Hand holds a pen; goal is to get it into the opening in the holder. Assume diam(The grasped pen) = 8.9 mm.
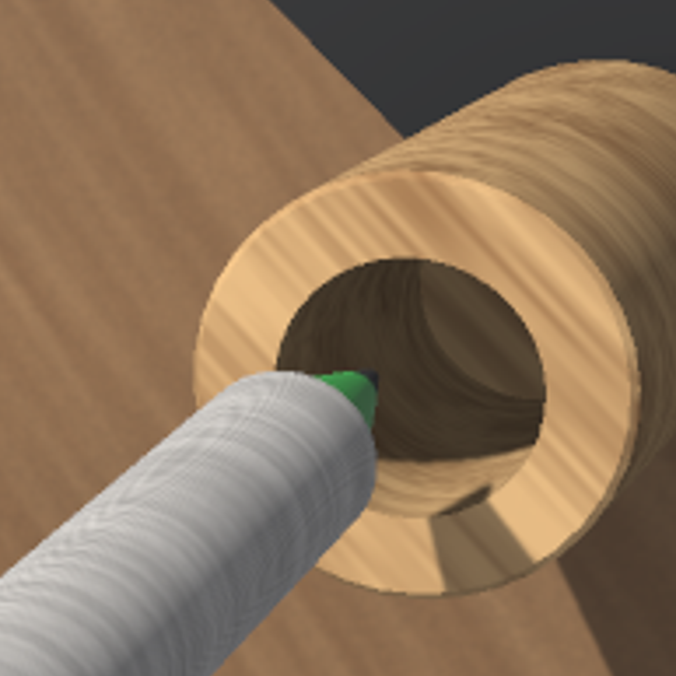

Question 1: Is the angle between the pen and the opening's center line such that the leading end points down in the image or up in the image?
up
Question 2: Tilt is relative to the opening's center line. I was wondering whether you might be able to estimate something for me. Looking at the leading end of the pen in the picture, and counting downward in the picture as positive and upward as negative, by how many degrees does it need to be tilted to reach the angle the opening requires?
+2°
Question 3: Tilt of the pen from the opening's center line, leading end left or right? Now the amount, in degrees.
1° left
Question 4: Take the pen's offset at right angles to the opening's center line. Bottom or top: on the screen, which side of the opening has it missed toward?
top
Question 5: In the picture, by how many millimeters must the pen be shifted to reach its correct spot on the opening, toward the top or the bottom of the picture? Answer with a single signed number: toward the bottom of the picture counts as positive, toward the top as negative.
+1.1 mm
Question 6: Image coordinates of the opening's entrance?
[407, 388]
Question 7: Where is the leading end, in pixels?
[370, 377]
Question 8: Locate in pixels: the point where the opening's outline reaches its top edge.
[418, 258]
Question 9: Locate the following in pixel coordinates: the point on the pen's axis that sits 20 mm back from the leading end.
[264, 478]
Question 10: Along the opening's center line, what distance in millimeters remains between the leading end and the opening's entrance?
3.2 mm
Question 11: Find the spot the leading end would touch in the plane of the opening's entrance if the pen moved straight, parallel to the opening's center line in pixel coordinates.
[386, 365]
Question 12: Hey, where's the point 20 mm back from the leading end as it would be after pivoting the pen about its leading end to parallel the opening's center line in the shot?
[257, 461]
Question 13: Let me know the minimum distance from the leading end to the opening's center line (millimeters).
1.6
